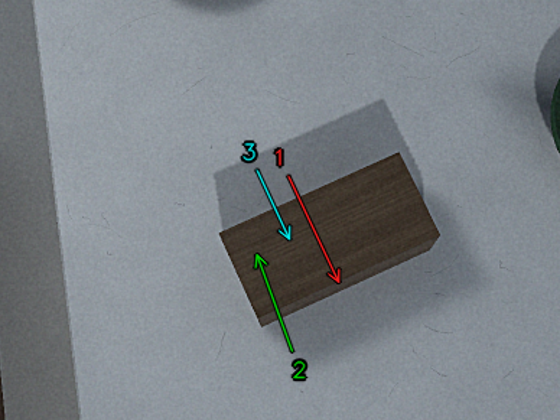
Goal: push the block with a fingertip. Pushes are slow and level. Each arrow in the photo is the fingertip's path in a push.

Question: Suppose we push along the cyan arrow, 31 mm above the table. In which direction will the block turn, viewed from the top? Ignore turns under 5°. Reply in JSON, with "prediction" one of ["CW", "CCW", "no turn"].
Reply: {"prediction": "CCW"}
